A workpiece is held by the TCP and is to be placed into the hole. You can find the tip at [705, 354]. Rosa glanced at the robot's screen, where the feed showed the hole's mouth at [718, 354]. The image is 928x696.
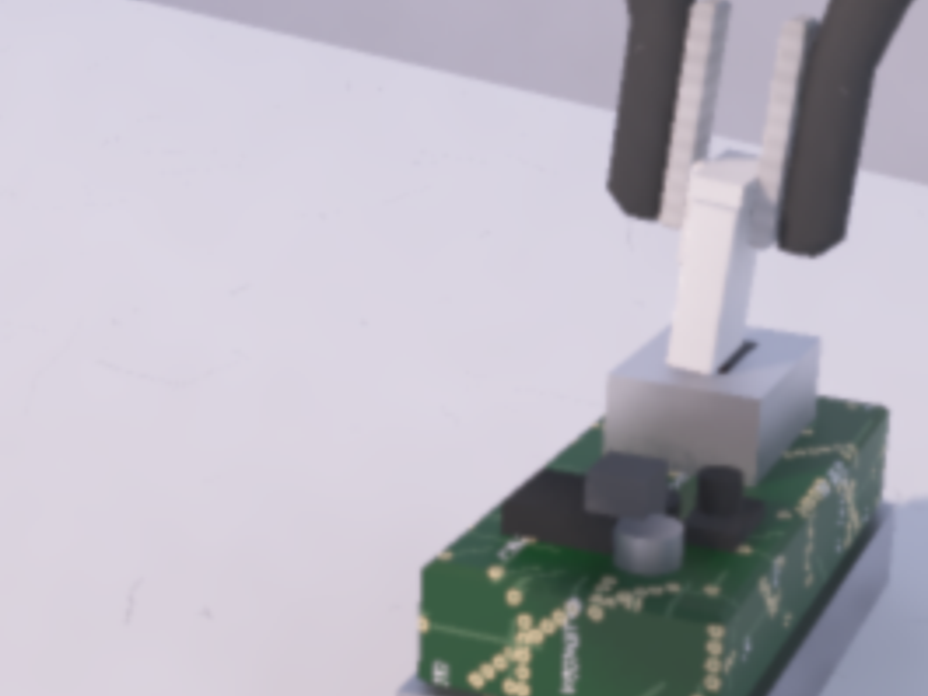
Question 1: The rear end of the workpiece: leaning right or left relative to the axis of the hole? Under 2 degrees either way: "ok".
right
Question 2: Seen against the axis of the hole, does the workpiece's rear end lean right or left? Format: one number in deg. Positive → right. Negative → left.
5
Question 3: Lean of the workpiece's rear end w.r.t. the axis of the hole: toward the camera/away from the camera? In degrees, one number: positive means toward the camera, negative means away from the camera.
2
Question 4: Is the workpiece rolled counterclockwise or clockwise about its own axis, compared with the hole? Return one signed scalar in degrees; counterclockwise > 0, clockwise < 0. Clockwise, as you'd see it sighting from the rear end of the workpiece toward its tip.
1
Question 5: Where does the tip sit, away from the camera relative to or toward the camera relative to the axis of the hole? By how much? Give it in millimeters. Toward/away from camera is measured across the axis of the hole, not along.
1.5 mm toward
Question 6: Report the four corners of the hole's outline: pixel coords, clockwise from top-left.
[675, 367], [712, 335], [760, 342], [725, 375]
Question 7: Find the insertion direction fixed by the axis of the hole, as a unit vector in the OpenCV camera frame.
[-0.07, 0.96, 0.27]
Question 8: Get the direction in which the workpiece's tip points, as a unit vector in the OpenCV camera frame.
[-0.16, 0.94, 0.30]
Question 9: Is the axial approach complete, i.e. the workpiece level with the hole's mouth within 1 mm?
yes
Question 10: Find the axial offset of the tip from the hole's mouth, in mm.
0.4
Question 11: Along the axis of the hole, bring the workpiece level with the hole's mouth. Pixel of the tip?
[705, 358]
